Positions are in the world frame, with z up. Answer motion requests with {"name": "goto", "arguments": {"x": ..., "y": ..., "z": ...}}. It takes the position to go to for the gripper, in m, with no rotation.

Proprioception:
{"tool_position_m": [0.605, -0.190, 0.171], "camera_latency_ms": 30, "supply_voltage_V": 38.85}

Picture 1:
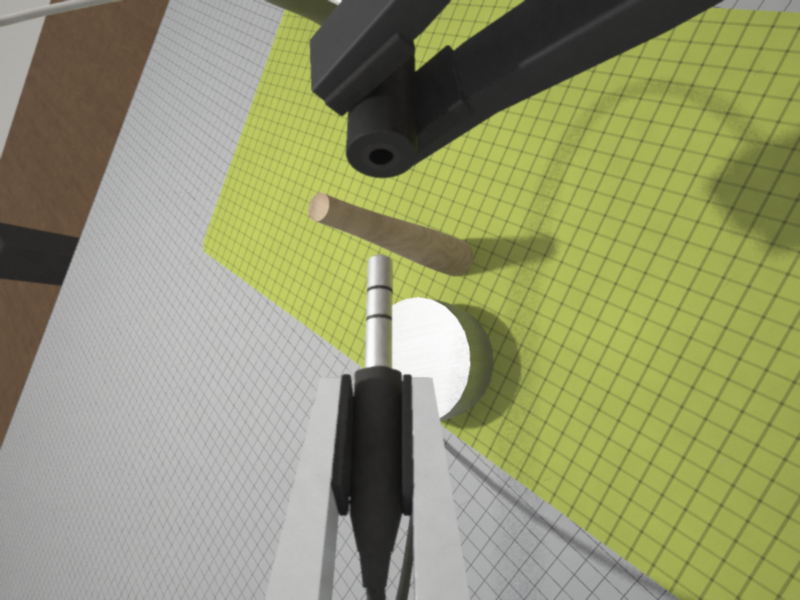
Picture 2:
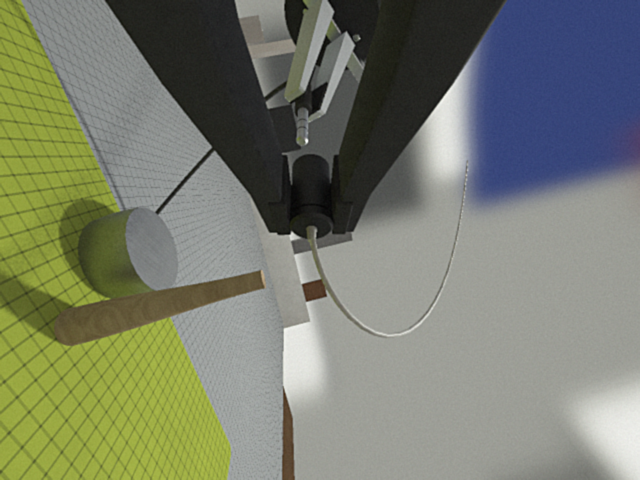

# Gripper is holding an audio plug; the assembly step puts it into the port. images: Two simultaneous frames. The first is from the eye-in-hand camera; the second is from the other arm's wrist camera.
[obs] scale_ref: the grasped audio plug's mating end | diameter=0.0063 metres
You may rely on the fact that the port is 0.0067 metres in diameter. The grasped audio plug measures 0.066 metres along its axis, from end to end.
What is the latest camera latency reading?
30 ms
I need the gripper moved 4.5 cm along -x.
{"name": "goto", "arguments": {"x": 0.560, "y": -0.190, "z": 0.171}}
